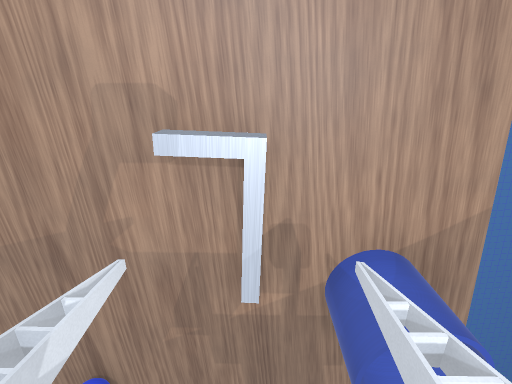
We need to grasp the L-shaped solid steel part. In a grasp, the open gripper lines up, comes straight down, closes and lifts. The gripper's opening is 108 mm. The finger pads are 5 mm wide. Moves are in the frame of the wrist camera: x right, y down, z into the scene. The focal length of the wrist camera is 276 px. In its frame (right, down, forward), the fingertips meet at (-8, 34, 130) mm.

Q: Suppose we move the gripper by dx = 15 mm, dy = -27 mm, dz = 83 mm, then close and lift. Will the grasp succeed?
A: Yes
